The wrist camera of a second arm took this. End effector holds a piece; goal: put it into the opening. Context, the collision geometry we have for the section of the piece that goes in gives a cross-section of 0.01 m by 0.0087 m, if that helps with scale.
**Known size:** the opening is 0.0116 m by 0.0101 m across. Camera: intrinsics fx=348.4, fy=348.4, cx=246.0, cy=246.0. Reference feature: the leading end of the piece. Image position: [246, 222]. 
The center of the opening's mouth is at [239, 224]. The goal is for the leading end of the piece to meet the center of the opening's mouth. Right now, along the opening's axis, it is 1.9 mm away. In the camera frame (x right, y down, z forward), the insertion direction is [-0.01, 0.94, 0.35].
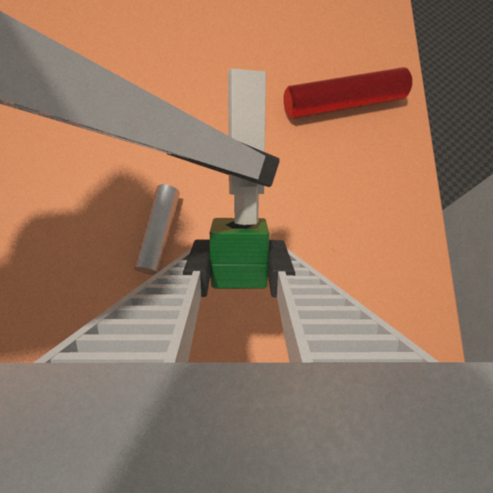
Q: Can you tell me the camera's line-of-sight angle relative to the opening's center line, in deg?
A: 73°
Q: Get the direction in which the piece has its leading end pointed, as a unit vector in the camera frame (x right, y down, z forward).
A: [0.00, 0.97, 0.23]
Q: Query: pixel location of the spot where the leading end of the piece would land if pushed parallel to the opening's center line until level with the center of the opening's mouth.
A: [246, 227]
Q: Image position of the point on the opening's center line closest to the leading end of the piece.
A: [239, 220]
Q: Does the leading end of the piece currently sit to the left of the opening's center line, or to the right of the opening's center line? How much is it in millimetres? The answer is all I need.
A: Right, 2.8 mm
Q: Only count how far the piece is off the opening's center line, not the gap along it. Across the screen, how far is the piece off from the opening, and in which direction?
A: 2.8 mm to the right
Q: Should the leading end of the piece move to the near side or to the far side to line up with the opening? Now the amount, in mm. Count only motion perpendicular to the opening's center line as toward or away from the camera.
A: Far side, 3.5 mm
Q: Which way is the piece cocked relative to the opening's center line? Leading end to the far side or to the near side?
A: Near side
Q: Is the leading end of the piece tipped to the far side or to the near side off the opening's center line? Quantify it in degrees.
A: Near side, 7°
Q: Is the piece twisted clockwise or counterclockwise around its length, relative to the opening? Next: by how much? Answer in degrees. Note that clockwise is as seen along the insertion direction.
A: Counterclockwise, 17°
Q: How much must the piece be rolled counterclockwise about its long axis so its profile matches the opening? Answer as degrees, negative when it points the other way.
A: -17
